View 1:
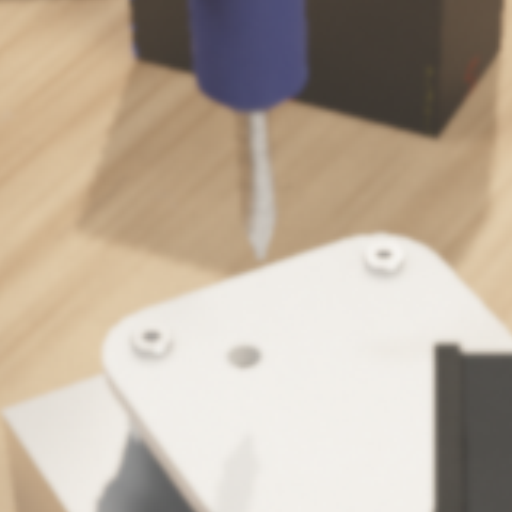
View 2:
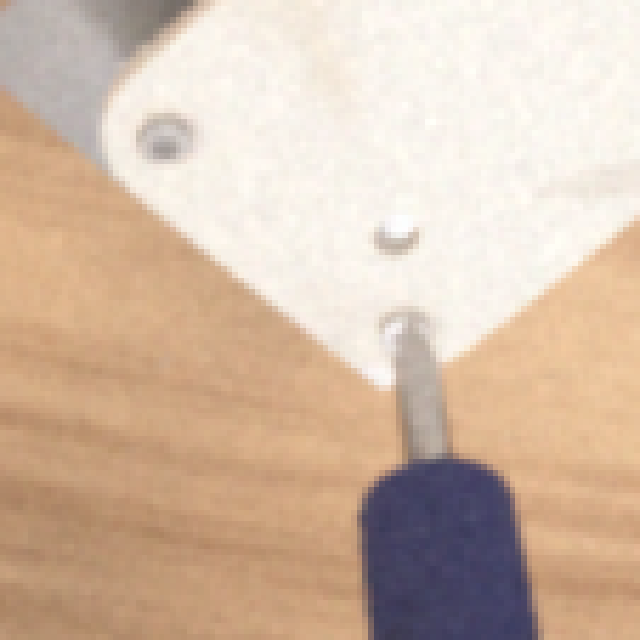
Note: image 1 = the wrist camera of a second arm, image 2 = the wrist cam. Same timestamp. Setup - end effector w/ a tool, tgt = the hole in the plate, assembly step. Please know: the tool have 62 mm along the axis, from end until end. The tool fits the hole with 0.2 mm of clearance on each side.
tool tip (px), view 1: [260, 257]
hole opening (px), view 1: [244, 356]
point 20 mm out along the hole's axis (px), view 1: [238, 195]
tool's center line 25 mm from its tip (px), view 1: [248, 35]
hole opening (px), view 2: [396, 237]
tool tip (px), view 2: [409, 315]
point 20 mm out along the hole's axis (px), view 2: [418, 397]
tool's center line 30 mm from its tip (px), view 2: [451, 616]
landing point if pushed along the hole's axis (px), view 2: [395, 216]
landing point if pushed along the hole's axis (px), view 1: [263, 359]

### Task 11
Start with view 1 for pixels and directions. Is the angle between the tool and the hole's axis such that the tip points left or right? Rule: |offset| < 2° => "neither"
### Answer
neither

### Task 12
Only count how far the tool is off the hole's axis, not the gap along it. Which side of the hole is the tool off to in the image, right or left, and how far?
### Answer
Right, 2.0 mm

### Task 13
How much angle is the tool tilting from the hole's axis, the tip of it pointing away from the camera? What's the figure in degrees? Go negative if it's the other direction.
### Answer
-0.3
